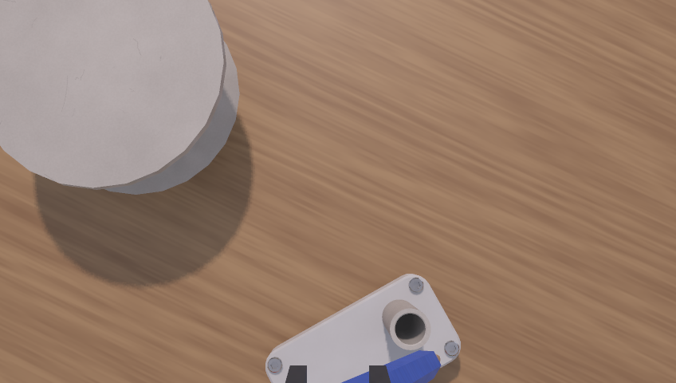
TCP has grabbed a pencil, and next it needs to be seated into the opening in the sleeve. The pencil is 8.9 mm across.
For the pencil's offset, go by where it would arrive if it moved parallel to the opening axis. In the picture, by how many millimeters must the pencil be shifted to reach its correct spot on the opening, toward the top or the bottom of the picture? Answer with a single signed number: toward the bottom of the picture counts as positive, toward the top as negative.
-4.2 mm
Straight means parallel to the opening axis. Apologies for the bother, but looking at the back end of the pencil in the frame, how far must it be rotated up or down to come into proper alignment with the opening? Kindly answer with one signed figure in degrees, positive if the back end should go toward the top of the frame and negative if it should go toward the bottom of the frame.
-3.4°
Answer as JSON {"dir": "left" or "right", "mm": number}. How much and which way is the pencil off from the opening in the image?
{"dir": "right", "mm": 4.9}
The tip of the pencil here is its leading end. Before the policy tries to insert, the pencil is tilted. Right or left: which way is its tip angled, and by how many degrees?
Right, 19.8 degrees
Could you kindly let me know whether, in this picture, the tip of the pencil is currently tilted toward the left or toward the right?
The tip is tilted toward the right.
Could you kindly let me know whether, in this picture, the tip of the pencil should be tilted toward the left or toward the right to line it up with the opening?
The tip should be tilted toward the left.
